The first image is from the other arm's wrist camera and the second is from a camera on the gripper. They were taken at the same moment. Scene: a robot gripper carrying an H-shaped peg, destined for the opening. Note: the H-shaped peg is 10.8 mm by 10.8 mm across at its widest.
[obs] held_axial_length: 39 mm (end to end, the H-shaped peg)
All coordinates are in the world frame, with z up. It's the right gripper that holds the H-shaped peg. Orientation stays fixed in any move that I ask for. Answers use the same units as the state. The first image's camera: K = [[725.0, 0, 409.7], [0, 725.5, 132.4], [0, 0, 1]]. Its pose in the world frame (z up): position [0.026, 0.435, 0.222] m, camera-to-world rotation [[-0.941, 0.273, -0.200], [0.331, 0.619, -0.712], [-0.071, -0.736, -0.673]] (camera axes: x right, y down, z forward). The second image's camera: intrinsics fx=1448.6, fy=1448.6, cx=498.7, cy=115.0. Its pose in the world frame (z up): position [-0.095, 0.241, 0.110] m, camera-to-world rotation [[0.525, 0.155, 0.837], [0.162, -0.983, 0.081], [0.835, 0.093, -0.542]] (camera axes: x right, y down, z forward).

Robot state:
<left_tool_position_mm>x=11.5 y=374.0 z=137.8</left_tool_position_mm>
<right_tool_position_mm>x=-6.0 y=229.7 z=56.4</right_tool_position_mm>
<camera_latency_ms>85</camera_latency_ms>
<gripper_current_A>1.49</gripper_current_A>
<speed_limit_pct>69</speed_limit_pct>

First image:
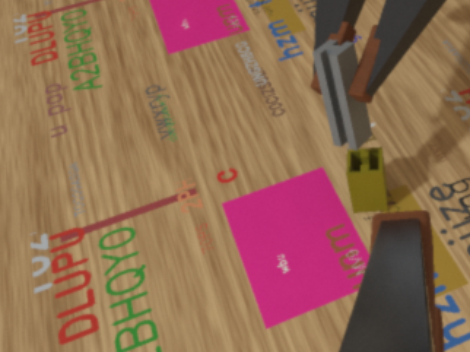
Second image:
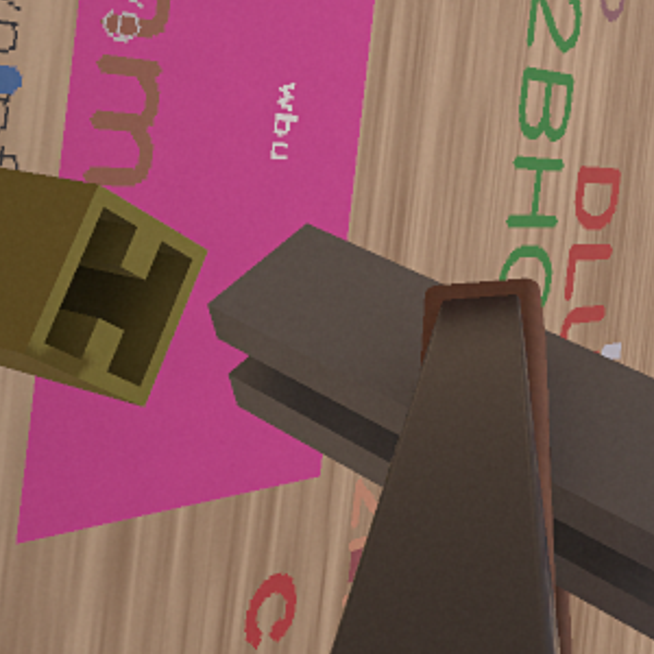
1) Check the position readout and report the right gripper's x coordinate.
-6.0 mm
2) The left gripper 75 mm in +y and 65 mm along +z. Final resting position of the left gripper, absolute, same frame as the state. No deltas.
x=11.5 y=449.0 z=202.8
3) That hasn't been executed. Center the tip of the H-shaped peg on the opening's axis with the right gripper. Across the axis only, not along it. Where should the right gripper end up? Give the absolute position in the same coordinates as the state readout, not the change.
x=-9.2 y=228.6 z=56.4
